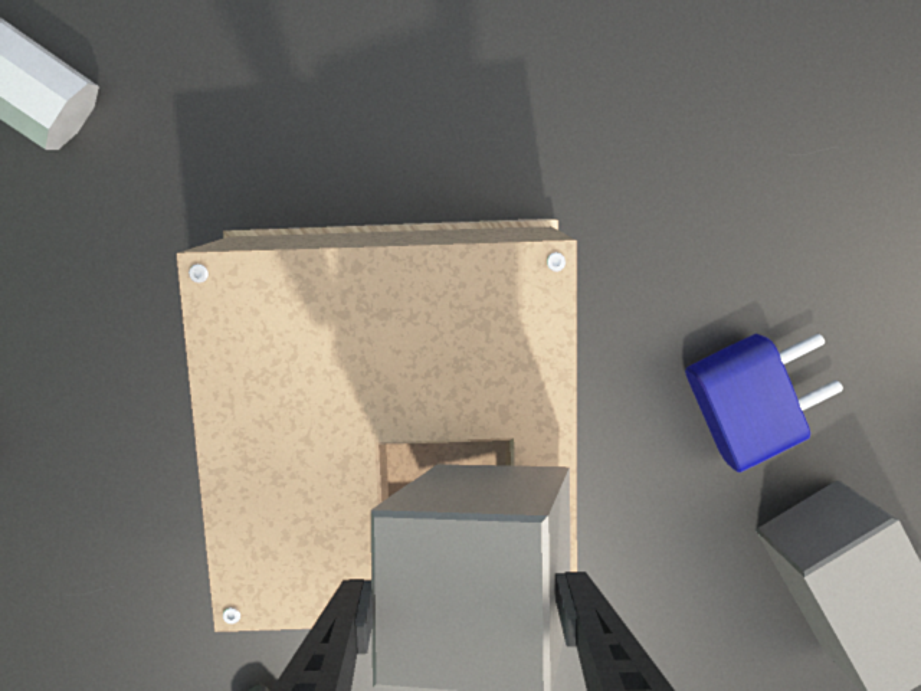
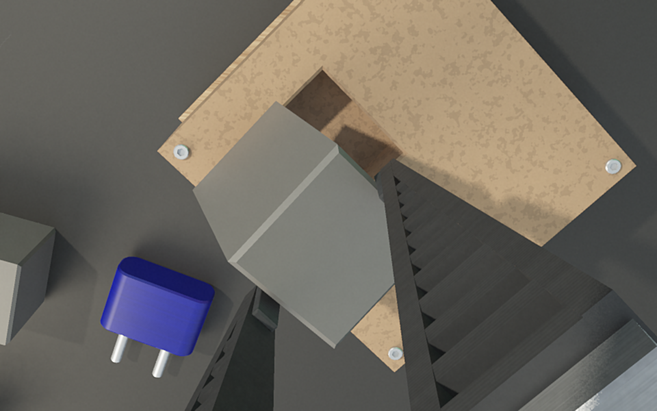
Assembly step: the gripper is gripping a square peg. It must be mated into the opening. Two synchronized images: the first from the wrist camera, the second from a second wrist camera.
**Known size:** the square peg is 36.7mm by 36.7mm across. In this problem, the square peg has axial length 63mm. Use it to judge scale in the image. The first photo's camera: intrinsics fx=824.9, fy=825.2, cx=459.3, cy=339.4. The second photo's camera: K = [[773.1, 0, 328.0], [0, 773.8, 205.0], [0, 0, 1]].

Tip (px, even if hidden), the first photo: (503, 531)
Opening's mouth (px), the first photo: (446, 505)
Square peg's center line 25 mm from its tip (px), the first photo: (488, 555)
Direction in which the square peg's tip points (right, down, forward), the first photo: [0.20, -0.01, 0.98]
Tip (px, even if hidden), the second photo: (275, 183)
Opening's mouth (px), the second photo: (321, 152)
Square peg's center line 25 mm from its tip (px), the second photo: (296, 206)
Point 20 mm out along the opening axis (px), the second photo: (321, 168)
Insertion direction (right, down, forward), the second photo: [-0.01, -0.30, 0.95]
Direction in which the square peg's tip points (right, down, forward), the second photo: [-0.29, -0.29, 0.91]
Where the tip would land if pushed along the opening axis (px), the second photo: (277, 175)
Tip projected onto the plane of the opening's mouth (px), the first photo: (501, 518)
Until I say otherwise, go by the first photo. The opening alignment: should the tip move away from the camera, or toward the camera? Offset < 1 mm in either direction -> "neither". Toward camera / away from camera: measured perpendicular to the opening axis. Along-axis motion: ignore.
Toward
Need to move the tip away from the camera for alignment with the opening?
No
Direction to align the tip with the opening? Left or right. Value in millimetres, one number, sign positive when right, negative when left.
-15.5
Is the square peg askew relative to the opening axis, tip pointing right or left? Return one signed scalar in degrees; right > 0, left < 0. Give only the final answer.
11
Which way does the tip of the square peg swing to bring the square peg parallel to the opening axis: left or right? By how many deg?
11° left
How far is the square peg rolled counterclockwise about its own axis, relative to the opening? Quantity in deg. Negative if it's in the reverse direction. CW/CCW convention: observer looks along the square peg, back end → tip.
0
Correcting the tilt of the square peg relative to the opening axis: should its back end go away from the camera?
Yes
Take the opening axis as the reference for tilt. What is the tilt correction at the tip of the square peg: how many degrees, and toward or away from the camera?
12° toward the camera
